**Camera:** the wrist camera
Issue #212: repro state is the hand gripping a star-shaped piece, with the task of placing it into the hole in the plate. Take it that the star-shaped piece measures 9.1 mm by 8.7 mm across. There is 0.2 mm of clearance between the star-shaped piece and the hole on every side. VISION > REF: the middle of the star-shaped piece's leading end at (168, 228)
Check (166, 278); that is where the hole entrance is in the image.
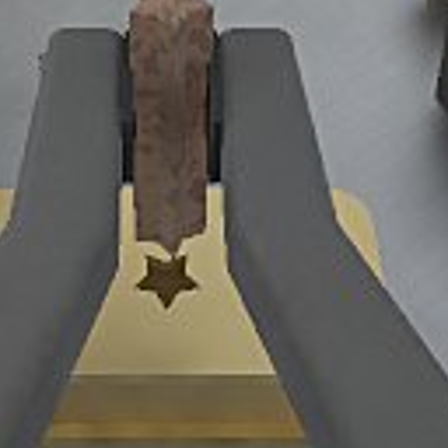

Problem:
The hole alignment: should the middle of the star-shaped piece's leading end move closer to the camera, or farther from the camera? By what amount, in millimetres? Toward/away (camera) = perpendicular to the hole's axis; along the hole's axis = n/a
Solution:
farther, 5.3 mm
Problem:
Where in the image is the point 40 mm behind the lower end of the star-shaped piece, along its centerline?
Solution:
(169, 11)
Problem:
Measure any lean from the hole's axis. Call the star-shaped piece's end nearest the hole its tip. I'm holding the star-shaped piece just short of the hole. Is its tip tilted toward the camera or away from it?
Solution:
Away from the camera.
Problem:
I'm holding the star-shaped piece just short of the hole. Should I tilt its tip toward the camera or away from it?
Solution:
Toward the camera.
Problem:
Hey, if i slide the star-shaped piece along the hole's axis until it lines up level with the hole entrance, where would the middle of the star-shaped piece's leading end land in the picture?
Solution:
(167, 311)
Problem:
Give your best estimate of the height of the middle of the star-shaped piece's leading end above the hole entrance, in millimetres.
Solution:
17.1 mm
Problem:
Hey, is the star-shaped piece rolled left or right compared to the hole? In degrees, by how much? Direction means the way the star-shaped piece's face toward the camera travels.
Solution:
right, 7°
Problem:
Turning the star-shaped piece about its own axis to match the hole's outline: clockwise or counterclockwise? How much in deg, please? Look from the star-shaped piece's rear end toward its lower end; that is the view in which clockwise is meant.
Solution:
clockwise, 7°
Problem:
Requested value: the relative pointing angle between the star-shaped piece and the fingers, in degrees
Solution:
84°
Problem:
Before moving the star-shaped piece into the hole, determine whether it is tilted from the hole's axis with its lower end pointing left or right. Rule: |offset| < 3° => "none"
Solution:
none
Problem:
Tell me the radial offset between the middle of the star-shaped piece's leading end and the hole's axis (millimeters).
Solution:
5.3 mm
